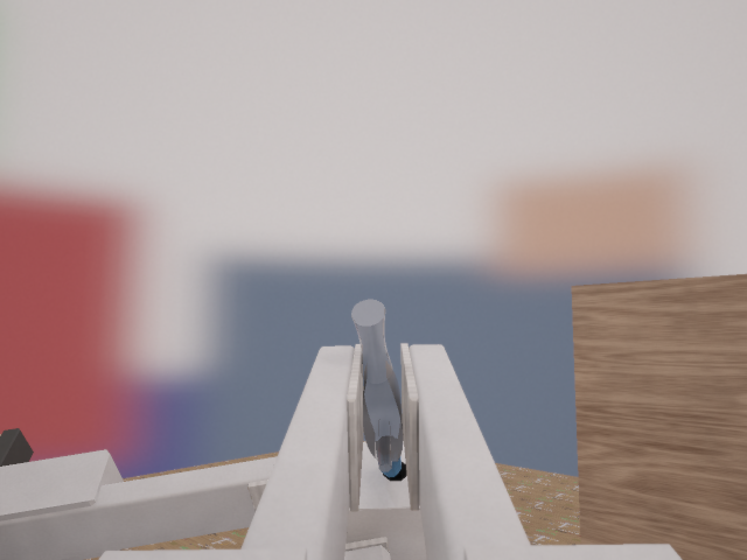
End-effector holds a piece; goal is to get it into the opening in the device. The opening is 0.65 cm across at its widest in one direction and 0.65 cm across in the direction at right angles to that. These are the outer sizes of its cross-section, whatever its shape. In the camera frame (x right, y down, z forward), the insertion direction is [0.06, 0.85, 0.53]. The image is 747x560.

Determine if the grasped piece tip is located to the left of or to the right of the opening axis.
Left
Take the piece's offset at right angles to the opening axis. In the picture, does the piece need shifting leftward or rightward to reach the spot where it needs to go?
It needs shifting rightward.
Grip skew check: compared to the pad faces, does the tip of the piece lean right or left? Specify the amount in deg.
5 degrees right
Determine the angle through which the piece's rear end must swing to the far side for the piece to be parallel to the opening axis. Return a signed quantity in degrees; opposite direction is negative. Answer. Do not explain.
1
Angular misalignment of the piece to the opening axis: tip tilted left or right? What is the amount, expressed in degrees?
3 degrees right
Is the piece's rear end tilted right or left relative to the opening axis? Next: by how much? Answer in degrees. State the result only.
3 degrees left
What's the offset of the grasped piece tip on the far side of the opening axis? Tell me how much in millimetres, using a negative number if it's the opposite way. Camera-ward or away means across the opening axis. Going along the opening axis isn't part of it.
-0.8
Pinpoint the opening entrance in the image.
(395, 470)
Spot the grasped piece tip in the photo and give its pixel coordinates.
(391, 471)
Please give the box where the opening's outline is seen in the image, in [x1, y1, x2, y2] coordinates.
[382, 460, 408, 481]
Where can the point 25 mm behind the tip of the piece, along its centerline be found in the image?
(381, 402)
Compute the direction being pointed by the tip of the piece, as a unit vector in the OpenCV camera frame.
[0.11, 0.83, 0.54]
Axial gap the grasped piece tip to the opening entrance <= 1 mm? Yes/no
Yes
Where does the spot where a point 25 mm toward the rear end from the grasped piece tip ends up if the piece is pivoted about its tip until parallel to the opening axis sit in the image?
(386, 400)
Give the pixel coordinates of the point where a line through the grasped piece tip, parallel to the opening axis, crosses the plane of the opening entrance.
(391, 473)
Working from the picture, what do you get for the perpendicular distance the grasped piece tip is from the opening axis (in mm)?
1.4
